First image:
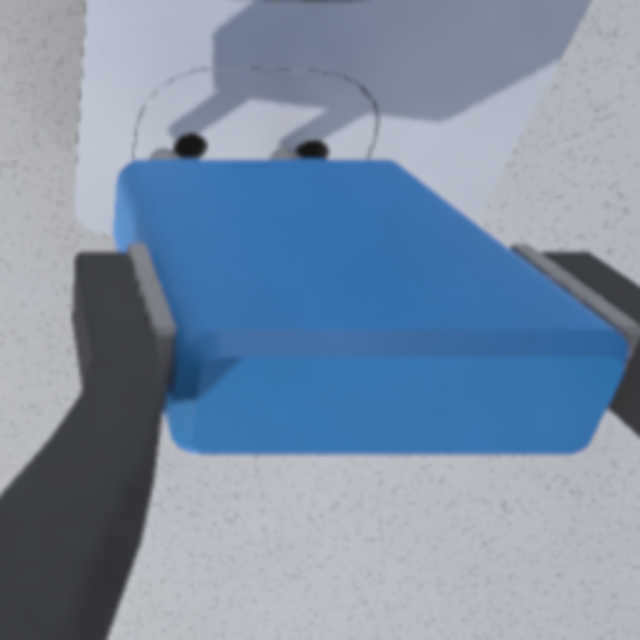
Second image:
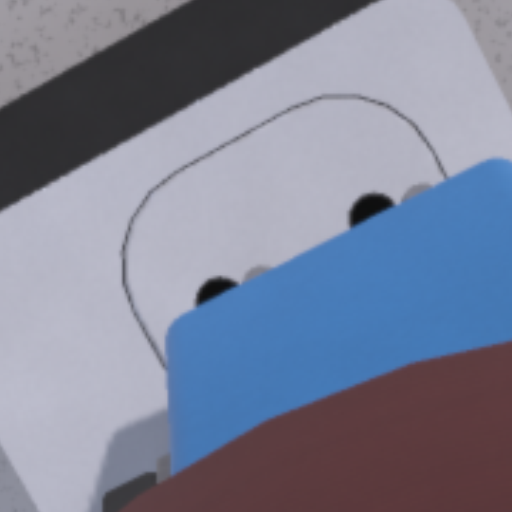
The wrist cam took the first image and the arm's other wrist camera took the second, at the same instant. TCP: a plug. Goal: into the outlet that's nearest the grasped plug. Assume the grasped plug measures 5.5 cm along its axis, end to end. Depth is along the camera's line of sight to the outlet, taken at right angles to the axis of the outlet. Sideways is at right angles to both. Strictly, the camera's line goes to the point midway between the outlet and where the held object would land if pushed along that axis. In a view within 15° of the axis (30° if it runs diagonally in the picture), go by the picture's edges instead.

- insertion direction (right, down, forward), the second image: [0.01, -0.19, 0.98]
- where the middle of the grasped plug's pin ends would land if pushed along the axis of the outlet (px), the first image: (219, 147)
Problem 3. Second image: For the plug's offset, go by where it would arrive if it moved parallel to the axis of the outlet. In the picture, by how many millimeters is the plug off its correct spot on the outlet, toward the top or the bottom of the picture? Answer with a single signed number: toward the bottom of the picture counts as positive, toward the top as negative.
-2.2 mm
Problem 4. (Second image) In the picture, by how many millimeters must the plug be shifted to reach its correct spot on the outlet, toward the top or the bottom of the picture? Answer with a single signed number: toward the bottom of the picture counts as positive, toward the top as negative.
+2.2 mm
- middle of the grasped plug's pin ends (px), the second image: (340, 242)
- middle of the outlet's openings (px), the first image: (250, 150)
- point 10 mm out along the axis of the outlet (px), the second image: (305, 268)
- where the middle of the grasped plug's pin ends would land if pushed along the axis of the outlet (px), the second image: (337, 240)
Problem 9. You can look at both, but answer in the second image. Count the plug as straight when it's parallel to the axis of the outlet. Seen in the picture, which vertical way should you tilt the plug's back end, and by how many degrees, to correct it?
Up, 15°
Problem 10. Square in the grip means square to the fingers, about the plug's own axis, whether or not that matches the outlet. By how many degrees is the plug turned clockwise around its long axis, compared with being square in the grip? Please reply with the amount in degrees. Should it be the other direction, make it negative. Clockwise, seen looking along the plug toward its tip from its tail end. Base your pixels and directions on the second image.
0
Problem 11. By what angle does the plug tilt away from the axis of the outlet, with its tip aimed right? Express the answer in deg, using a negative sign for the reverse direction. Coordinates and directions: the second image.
0
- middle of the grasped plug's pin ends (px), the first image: (221, 158)
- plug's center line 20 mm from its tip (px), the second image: (363, 311)
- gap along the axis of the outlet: 3.1 mm
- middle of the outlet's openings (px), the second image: (296, 260)
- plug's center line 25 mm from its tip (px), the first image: (277, 235)
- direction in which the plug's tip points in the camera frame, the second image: [0.00, -0.44, 0.90]
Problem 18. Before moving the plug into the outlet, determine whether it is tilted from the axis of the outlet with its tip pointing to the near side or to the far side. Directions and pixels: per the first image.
far side
